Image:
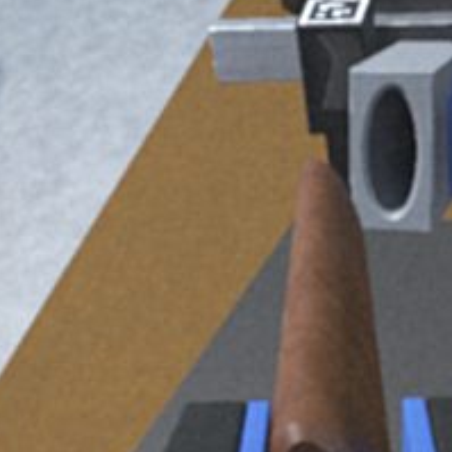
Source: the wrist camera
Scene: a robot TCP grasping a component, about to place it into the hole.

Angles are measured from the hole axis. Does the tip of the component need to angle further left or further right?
Further right

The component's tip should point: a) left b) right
b

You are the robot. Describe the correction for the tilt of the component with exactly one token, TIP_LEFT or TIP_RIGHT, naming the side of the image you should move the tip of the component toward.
TIP_RIGHT

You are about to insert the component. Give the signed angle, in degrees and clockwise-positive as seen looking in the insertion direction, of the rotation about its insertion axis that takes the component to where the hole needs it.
+15.7°

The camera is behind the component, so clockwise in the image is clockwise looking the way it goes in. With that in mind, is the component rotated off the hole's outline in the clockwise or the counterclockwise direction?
It's rotated off in the counterclockwise direction.

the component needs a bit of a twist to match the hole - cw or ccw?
cw

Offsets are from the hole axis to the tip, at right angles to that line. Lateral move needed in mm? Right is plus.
3 mm

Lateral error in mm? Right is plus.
-3 mm

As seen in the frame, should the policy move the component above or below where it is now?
Above

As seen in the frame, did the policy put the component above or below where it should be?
Below
